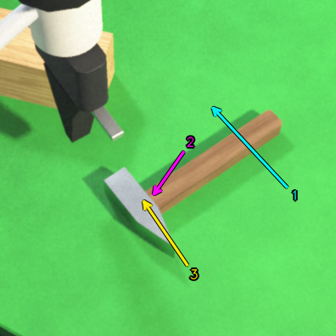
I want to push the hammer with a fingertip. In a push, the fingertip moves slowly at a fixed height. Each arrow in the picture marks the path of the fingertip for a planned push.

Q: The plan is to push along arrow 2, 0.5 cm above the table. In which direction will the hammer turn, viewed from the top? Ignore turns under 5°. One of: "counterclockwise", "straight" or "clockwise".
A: clockwise
